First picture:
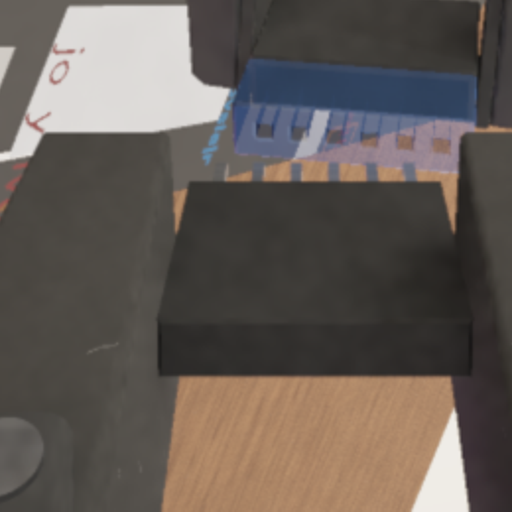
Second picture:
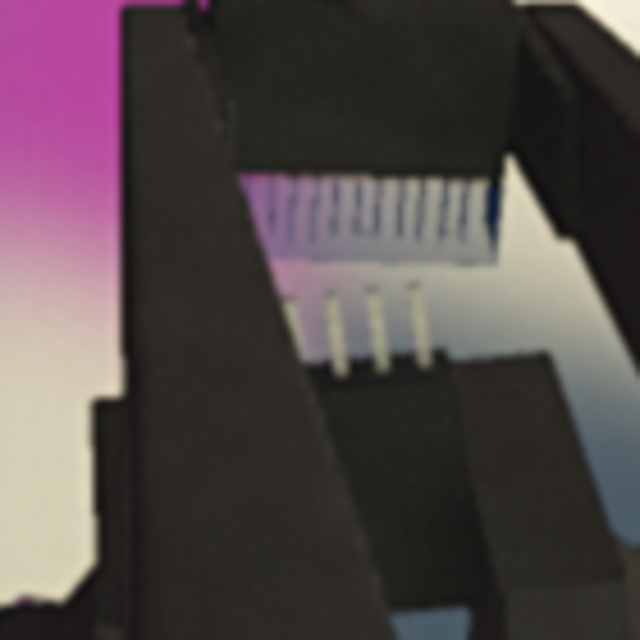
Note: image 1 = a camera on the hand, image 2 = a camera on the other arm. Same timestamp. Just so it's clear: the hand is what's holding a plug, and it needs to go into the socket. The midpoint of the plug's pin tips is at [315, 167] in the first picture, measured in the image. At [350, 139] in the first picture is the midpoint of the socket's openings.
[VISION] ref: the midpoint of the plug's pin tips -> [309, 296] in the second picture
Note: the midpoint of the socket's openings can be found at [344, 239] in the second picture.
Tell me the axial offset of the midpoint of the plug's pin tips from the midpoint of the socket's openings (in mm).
6
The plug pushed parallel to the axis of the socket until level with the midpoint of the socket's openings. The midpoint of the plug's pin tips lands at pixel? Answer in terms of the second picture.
[312, 242]
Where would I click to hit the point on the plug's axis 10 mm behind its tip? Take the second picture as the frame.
[325, 407]
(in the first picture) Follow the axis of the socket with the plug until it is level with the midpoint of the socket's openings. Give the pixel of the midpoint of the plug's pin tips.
[324, 132]
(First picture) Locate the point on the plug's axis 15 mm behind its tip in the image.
[315, 251]
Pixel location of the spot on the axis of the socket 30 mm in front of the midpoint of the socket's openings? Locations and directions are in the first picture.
[297, 387]
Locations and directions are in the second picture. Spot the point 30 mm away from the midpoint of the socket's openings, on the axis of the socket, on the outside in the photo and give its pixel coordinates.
[324, 516]
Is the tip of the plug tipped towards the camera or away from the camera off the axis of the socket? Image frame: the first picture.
away
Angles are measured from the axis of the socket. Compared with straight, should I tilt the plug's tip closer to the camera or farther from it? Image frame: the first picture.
Closer to the camera.
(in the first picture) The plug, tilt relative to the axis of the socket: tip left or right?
left
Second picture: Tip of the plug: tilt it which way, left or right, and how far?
11° to the right
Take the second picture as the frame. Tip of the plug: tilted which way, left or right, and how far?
11° to the left
